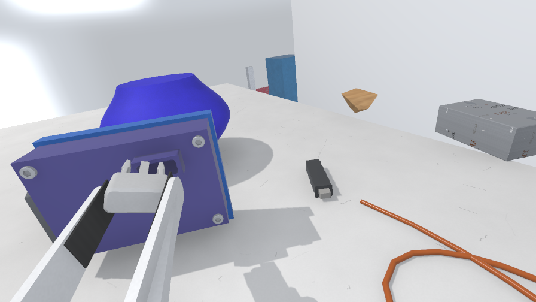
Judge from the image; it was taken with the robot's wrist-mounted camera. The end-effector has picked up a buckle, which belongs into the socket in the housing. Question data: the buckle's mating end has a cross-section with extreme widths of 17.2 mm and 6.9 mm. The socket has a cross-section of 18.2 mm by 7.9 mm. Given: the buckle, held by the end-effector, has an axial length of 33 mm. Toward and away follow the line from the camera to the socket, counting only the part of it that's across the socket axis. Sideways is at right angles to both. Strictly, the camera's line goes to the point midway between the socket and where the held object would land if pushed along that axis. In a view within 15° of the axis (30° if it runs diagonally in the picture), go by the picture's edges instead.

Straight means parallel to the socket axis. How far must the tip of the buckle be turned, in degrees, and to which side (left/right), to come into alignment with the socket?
7 degrees, right
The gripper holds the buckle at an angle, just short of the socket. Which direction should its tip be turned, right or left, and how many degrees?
Right, 7 degrees
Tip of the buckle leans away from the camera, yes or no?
Yes
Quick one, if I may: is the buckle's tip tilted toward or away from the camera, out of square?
Away
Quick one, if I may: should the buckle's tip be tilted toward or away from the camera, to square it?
Toward
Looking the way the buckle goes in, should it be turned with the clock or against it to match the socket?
Against it
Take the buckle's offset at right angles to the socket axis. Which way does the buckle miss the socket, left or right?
left
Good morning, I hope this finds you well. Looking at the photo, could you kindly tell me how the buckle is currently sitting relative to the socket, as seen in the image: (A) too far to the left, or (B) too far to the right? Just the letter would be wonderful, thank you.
A
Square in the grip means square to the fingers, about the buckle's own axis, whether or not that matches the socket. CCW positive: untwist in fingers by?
+19°
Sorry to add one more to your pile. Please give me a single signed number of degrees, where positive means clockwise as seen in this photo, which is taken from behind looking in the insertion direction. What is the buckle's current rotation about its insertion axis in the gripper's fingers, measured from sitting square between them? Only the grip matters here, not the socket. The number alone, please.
19
